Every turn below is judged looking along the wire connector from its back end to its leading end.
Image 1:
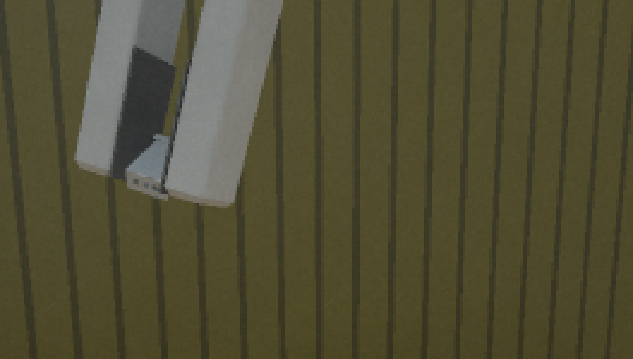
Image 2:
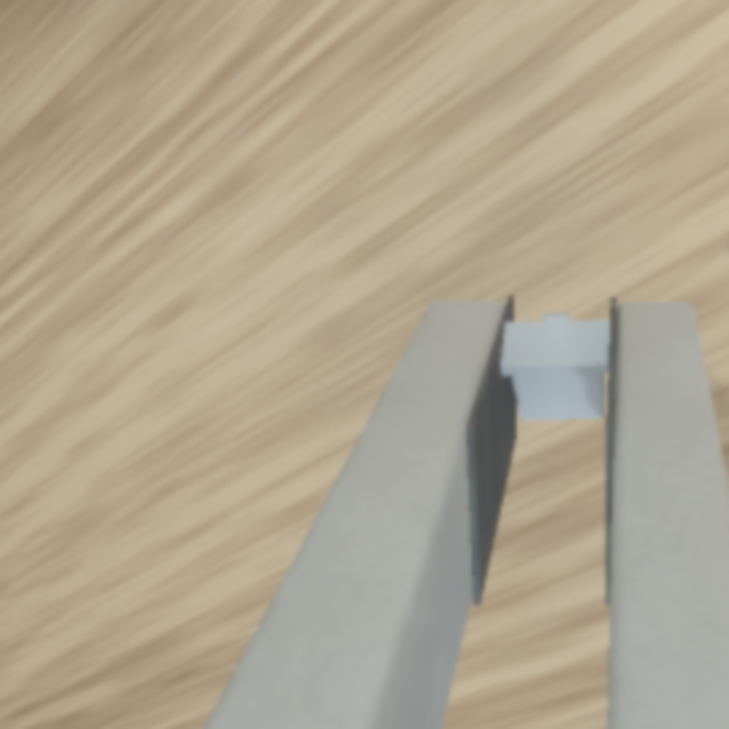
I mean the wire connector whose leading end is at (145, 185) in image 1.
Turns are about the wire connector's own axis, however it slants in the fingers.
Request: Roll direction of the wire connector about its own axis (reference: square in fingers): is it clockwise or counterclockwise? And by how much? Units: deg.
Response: counterclockwise, 2°
